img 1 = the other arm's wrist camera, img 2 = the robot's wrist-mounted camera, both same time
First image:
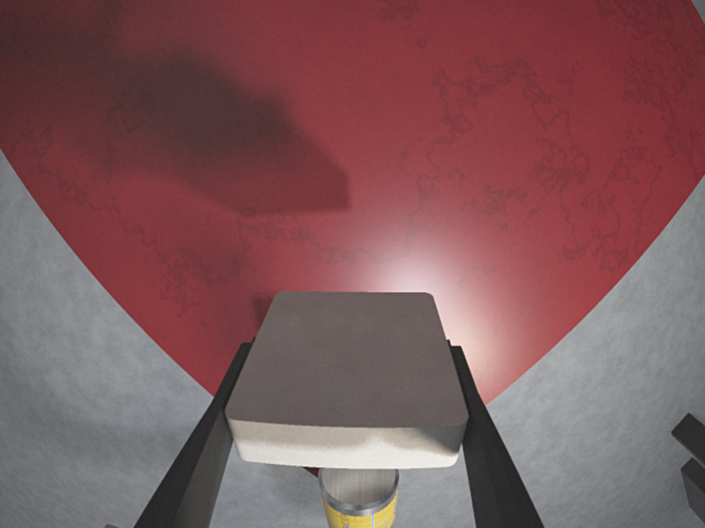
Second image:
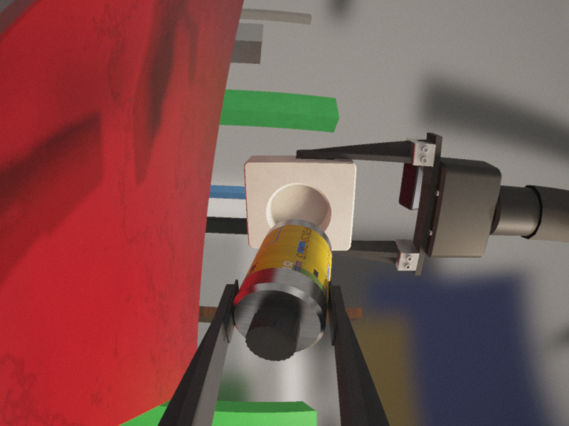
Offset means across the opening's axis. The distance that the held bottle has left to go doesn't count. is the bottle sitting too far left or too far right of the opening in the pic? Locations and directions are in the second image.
too far right

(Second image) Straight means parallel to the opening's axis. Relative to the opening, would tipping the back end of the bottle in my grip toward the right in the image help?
Yes

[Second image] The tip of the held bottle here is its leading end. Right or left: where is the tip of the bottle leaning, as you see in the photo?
right

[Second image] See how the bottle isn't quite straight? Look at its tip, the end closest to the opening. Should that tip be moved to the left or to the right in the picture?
Left

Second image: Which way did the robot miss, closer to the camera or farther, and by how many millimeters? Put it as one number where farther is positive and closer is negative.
-2.2 mm

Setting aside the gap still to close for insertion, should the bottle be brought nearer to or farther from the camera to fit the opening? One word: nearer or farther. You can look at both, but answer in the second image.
farther

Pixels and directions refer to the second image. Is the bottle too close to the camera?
Yes.

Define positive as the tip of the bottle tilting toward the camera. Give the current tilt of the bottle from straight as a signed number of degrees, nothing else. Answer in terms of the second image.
2

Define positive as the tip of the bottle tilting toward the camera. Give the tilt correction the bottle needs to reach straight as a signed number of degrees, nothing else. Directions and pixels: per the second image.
-2

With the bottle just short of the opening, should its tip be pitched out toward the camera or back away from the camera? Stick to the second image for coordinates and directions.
Back away from the camera
